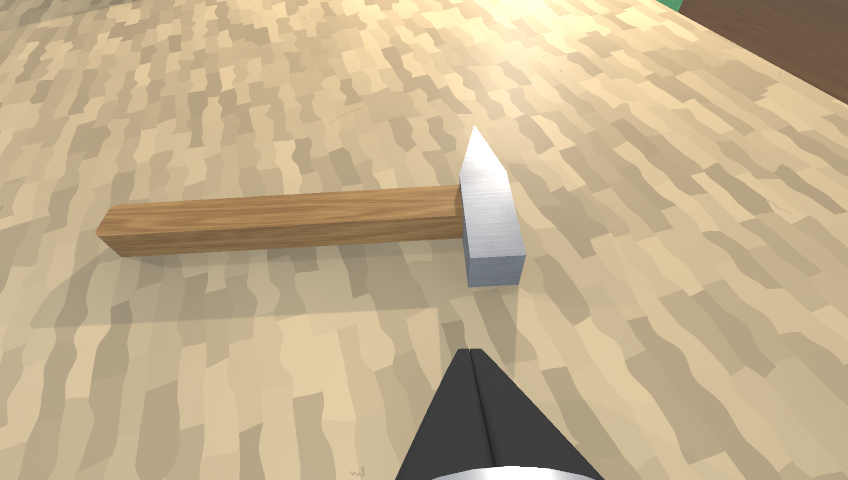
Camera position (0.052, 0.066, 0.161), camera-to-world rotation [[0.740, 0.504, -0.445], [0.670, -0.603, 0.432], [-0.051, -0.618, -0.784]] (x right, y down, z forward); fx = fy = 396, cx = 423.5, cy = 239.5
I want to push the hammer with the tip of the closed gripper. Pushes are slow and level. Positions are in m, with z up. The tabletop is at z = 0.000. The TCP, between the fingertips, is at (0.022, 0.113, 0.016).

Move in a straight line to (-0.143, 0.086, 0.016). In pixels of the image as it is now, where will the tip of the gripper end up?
(190, 202)

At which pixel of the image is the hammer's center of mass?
(461, 212)

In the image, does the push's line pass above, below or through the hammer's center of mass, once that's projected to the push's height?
Below it

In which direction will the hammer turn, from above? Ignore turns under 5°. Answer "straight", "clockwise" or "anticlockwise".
clockwise
